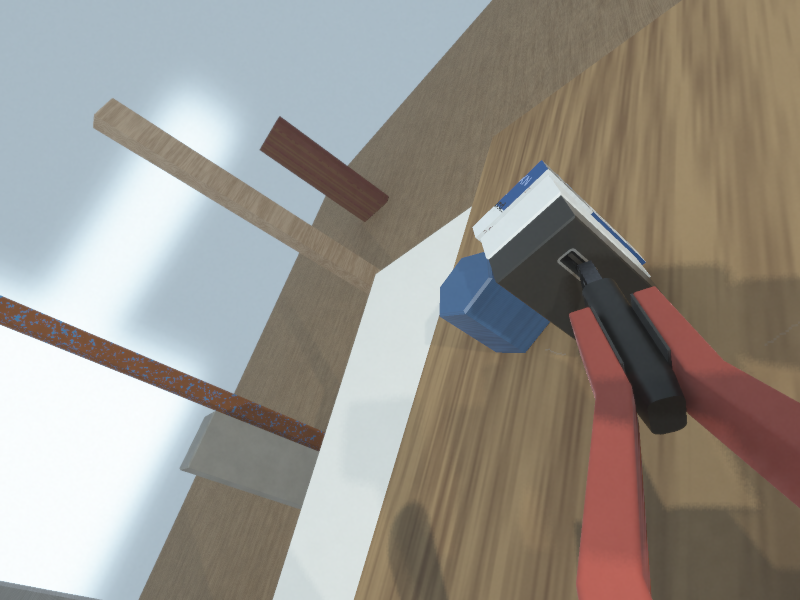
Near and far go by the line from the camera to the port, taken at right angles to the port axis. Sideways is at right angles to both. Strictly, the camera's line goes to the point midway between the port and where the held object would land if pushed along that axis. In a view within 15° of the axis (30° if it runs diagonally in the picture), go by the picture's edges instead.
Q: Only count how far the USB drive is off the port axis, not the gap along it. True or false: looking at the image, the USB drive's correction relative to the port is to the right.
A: False
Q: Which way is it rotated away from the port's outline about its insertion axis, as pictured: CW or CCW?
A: CW
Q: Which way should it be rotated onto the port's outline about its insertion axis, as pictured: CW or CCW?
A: CCW
